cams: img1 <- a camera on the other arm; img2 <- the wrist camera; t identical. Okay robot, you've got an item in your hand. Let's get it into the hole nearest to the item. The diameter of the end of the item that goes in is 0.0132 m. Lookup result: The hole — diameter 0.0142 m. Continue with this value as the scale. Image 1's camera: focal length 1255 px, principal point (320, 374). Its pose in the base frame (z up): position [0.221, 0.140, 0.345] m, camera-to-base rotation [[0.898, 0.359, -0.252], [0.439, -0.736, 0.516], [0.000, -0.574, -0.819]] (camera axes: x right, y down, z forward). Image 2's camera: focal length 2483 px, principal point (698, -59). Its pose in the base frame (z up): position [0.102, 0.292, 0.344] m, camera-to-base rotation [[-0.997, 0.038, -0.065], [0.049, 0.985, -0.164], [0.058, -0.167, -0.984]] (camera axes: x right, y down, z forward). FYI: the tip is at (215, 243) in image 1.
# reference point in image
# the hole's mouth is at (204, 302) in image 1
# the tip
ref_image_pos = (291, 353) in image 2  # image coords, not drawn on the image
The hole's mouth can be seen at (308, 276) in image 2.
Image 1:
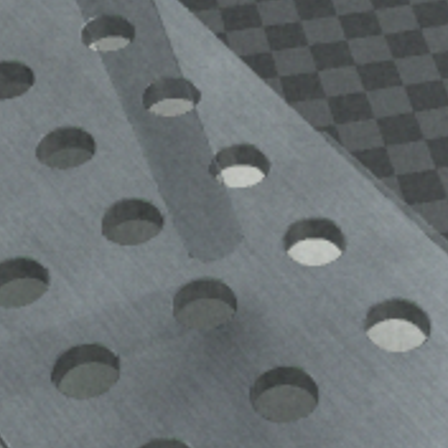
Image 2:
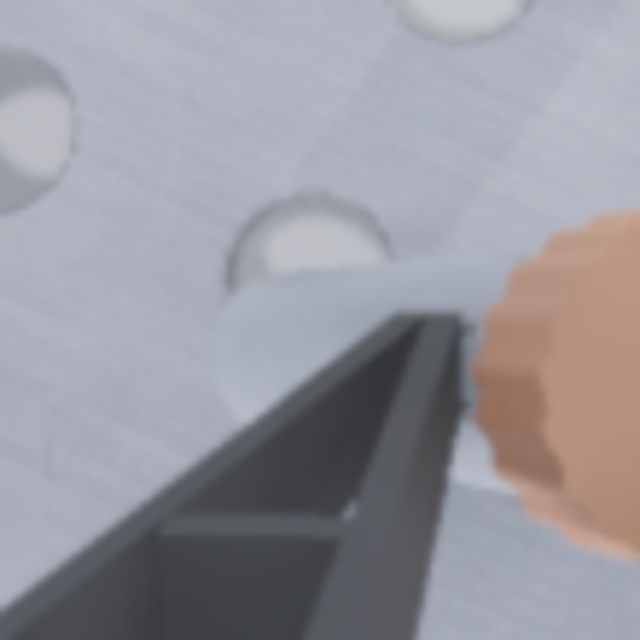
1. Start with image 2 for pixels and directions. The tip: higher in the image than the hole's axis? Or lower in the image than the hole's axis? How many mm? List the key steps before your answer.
Tip at (291, 353), hole at (308, 276)
Gap along the axis ≈ 13.4 mm
Pushed straight in, it lands at (307, 353)
Its miss has a component of 77.5 px down in the image
Scale that way ≈ 11.81 px/mm
Offset = 77.5 / 11.81 = 6.6 mm
So: Lower, 6.6 mm

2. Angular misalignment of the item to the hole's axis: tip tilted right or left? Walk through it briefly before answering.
Tip at (291, 353)
50 mm back along its center line: (454, 366)
If it were straight, that would be at (205, 349)
The difference has a component of 246.3 px right
At about 16.54 px/mm, that's 246.3 / 16.54 = 14.9 mm
Its back end leans asin(14.9 / 50) = 17° that way, so its tip points left
So: Left

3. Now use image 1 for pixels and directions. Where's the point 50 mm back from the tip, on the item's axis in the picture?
(133, 43)

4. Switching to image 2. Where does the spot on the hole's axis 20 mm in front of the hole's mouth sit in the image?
(283, 267)

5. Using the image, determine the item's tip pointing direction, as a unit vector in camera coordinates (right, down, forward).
[-0.35, 0.14, 0.93]

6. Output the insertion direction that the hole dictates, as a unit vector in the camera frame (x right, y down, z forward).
[-0.06, 0.17, 0.98]

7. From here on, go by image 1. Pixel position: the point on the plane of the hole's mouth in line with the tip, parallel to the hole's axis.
(219, 282)

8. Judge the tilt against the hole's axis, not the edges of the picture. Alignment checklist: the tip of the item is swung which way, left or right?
right

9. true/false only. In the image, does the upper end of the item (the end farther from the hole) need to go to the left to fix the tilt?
false

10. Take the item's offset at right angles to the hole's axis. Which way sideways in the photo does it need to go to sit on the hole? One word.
left
